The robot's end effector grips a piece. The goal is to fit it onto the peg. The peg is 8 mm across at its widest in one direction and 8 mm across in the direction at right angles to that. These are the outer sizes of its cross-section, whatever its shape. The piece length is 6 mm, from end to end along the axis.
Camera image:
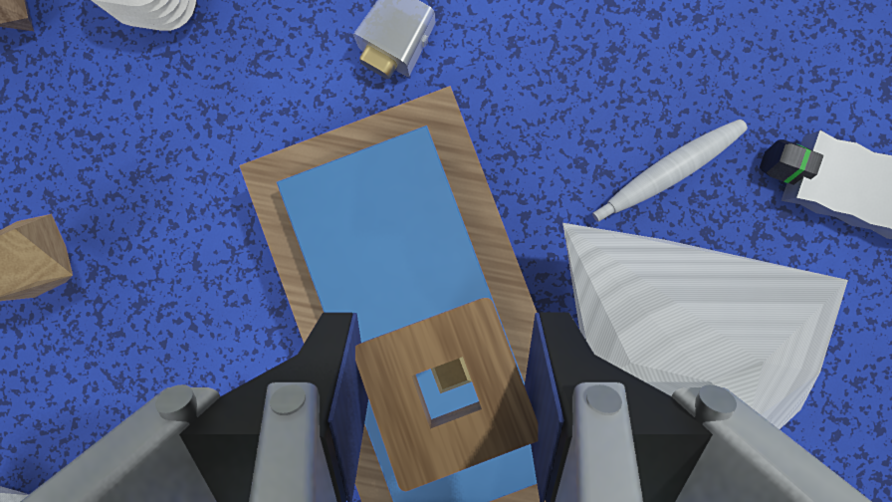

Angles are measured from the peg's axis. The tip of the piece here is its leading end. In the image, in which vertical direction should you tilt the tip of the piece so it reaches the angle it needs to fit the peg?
Up

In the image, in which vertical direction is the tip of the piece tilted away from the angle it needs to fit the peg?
Down

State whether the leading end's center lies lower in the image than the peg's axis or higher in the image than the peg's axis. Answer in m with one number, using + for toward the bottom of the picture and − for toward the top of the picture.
-0.0026

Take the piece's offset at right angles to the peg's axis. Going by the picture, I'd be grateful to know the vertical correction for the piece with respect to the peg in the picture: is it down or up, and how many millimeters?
Down, 2.6 mm

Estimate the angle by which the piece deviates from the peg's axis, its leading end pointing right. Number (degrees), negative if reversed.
-0.6

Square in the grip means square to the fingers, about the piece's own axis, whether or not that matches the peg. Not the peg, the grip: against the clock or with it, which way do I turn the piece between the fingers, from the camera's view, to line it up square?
with
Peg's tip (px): (450, 372)
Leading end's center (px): (446, 385)
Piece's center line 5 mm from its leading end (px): (446, 390)
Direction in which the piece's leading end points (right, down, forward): [0.00, 0.10, 0.99]

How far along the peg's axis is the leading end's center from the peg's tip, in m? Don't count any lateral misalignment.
Unclear when looking along the axis: roughly 0.0200 to 0.0320 m. A look from the side would settle it.
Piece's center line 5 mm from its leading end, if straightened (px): (446, 393)
